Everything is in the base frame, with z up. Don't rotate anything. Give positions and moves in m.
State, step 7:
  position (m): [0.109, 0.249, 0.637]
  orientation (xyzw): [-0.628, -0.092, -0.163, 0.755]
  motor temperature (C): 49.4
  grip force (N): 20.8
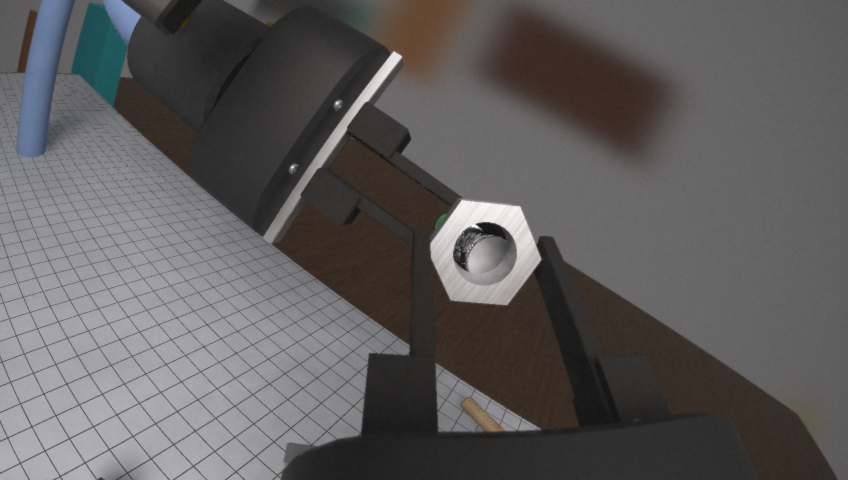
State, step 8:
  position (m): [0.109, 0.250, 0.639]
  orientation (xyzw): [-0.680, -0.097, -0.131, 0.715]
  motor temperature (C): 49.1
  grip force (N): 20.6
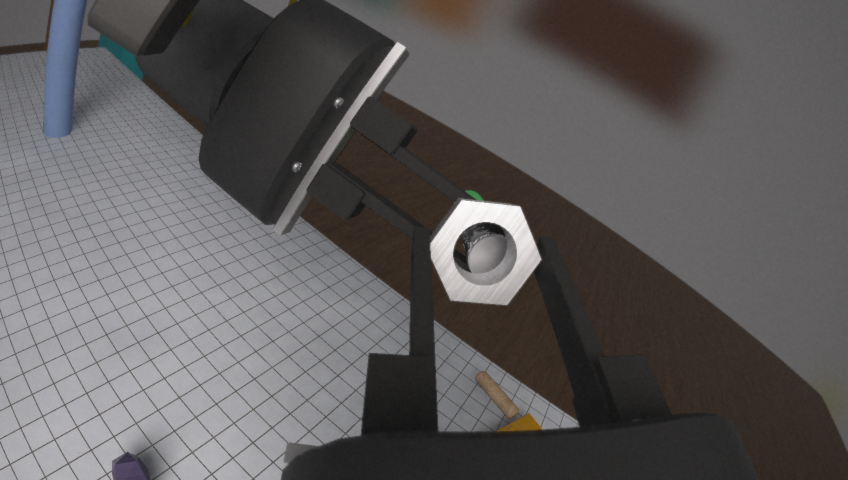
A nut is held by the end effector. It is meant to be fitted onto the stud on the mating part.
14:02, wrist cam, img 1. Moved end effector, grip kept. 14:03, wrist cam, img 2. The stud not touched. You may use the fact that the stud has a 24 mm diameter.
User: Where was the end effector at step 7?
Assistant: [0.109, 0.249, 0.637]
